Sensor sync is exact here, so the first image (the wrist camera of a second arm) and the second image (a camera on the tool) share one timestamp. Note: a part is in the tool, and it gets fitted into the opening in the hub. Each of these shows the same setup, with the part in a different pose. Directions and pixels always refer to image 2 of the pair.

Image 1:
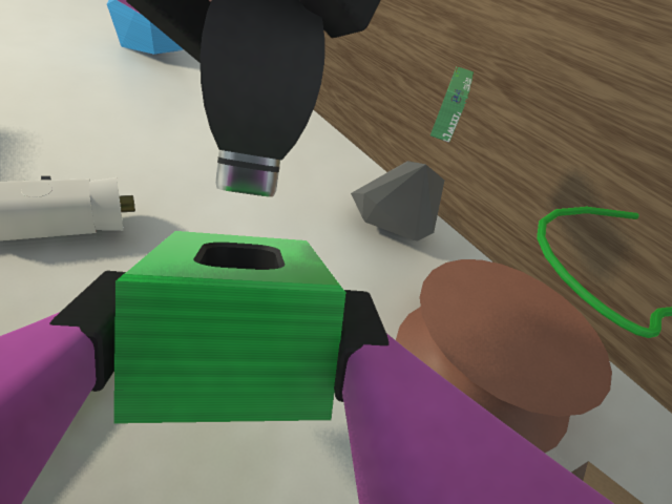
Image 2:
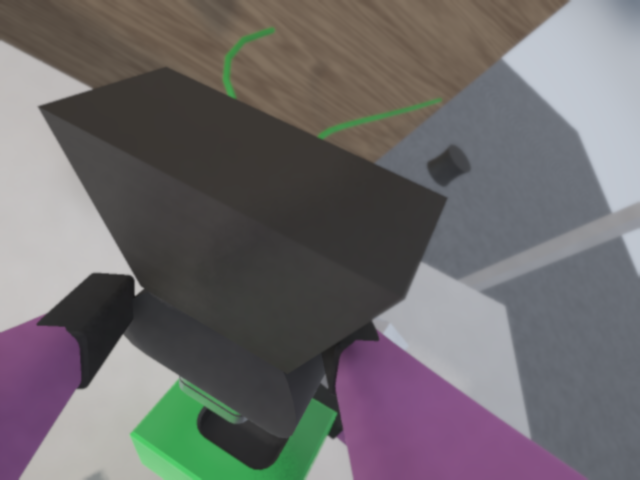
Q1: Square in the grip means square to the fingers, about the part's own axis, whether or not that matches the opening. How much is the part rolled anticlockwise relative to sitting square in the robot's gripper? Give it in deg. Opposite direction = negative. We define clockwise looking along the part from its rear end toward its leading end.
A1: -29

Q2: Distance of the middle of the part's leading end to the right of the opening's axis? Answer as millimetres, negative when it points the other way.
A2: -6.7
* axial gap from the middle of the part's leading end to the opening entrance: 13.7 mm

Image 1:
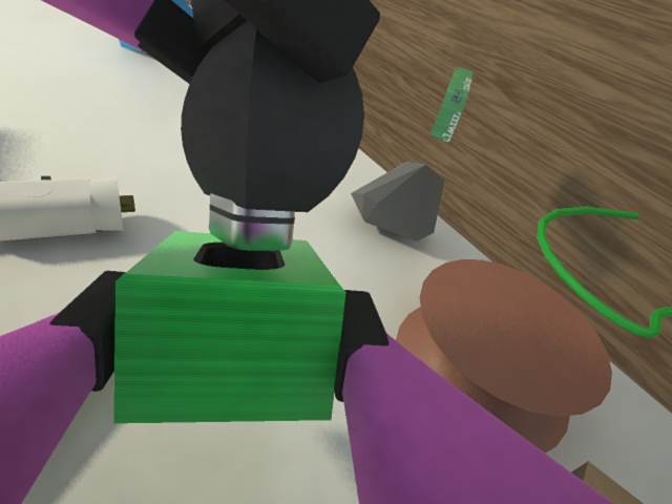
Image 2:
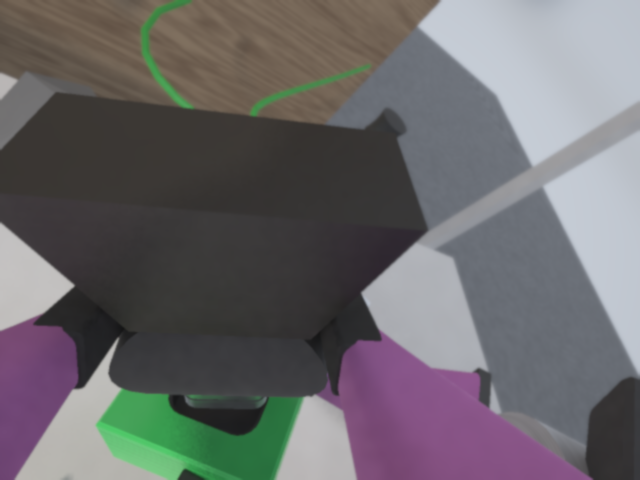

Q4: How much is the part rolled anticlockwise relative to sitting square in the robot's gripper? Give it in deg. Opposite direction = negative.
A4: 0

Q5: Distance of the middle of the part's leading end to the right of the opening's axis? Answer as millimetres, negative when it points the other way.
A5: 2.2
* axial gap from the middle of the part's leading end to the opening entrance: 3.4 mm

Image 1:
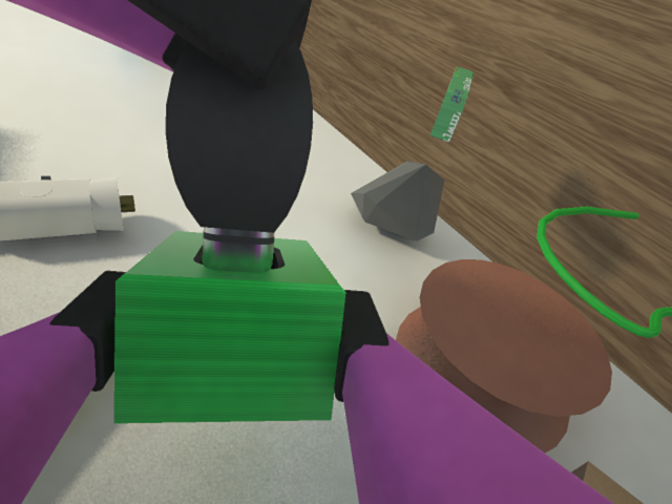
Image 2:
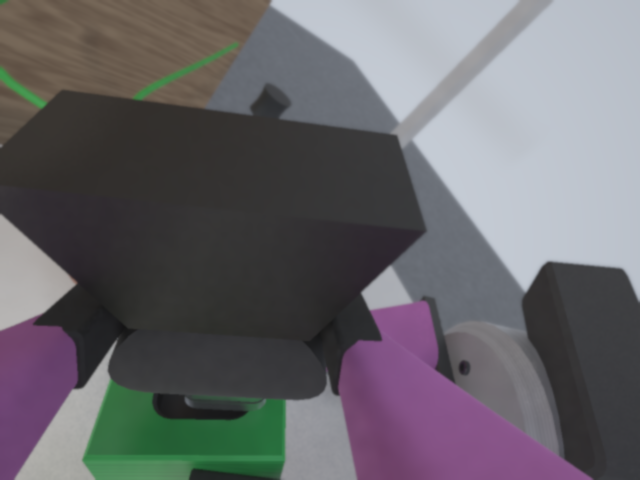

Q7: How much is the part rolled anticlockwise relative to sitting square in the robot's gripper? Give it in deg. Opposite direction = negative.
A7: -2

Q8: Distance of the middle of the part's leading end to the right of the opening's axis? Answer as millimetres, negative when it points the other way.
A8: 5.8
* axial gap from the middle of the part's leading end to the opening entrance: 0.2 mm

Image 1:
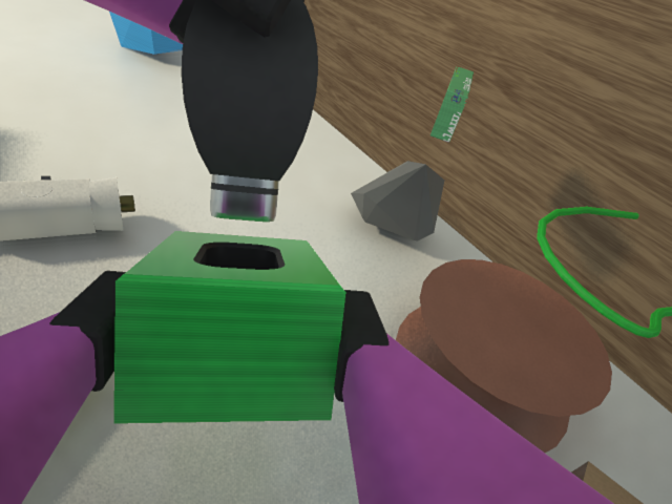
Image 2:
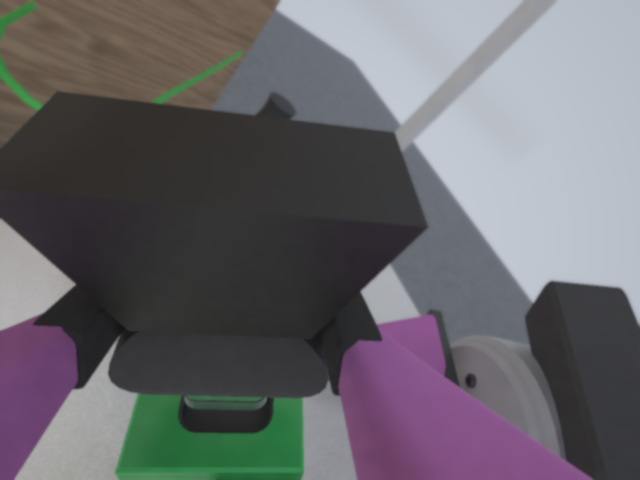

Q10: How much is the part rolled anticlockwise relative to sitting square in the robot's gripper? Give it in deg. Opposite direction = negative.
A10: 0

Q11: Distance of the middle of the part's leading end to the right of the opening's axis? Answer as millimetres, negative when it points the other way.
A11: 0.0
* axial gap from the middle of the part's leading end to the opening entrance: 8.6 mm

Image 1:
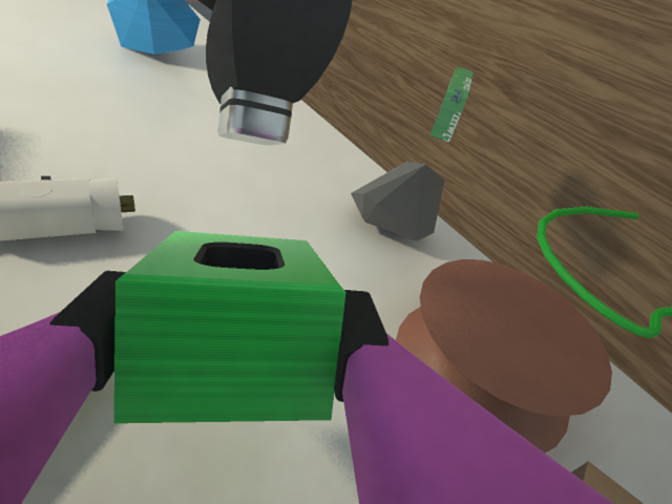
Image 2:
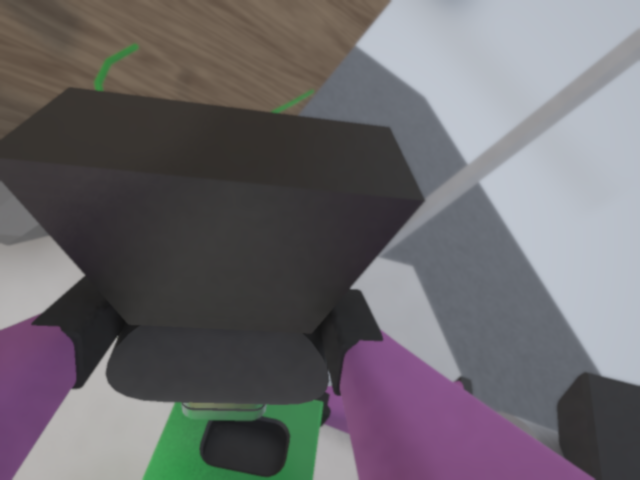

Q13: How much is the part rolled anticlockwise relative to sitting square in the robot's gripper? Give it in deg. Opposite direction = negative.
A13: 0

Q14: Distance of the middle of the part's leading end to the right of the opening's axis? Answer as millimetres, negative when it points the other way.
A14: -6.2
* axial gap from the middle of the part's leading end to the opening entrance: 24.3 mm
